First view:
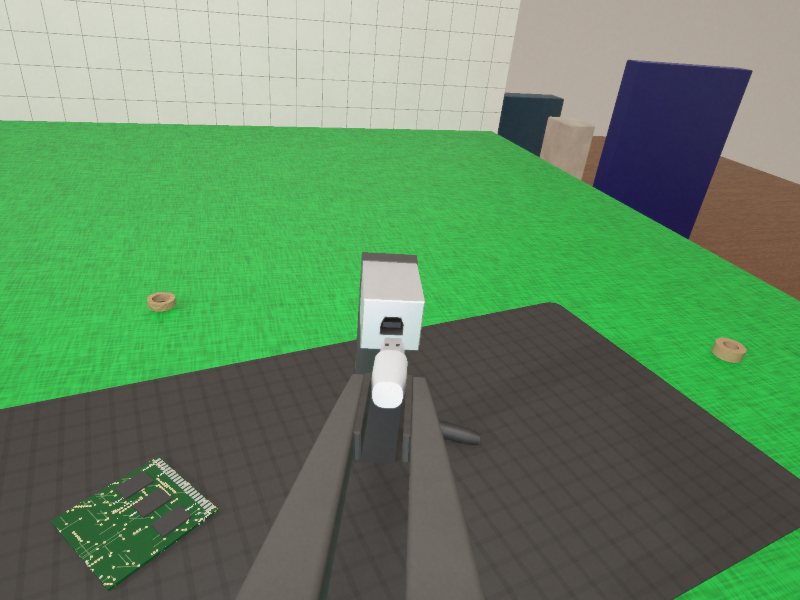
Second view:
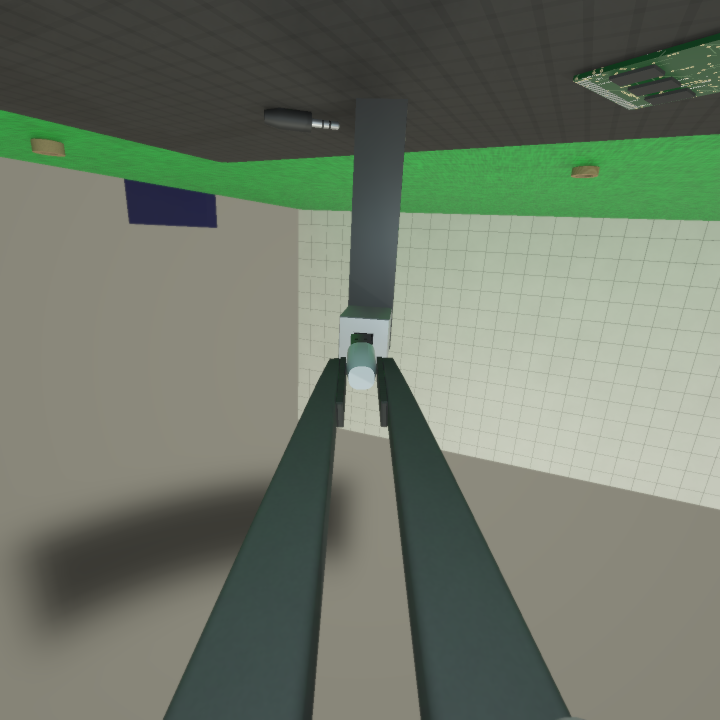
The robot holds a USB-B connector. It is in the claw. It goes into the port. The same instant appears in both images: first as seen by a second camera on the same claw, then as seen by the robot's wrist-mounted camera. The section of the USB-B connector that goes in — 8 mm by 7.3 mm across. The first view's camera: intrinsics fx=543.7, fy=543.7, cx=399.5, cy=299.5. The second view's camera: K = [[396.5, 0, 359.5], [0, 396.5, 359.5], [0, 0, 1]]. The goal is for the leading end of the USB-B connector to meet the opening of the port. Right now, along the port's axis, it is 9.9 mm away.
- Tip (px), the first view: (392, 347)
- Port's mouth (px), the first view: (391, 326)
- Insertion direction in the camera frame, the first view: [-0.06, -0.50, 0.86]
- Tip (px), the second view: (361, 342)
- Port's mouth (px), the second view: (363, 341)
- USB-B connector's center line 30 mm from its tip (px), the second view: (361, 377)
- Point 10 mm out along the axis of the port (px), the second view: (360, 347)
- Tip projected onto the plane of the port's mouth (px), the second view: (363, 336)
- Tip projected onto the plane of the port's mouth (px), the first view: (391, 331)

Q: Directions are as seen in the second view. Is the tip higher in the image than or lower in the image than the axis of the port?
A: Higher

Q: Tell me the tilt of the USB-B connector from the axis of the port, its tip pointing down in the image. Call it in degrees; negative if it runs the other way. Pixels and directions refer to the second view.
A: -8

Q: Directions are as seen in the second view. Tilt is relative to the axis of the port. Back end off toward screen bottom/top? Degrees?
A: Toward screen bottom, 8°

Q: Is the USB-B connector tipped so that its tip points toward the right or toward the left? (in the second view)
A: Its tip points toward the left.

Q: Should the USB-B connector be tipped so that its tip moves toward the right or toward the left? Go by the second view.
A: Its tip should move toward the right.

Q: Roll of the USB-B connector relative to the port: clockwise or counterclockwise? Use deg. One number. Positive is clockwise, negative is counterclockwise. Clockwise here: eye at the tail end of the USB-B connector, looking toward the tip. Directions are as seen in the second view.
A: -3
